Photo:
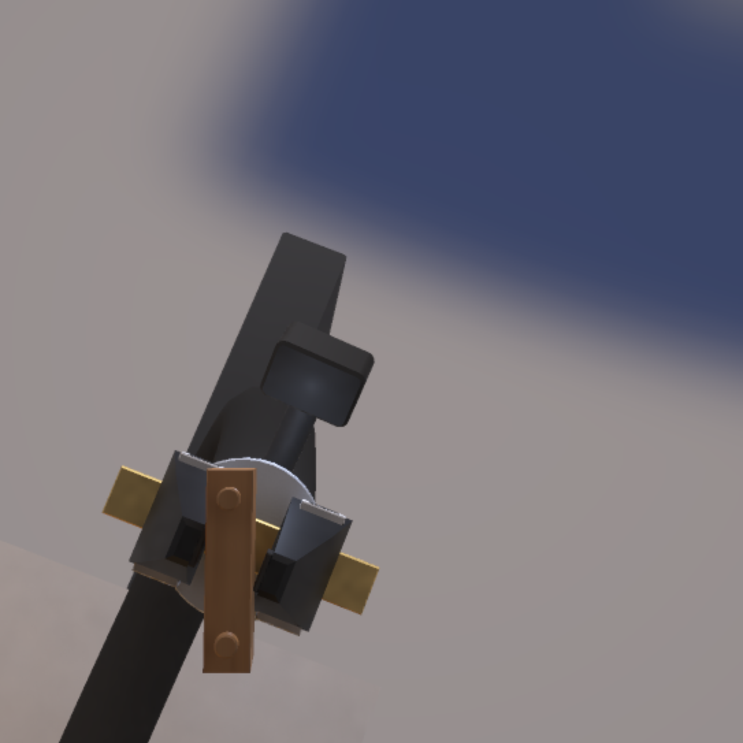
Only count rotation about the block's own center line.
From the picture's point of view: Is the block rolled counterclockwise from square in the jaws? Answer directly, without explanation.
Yes

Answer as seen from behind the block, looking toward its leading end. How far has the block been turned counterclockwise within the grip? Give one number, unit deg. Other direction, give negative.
-21

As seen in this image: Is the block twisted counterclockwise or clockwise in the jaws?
Counterclockwise
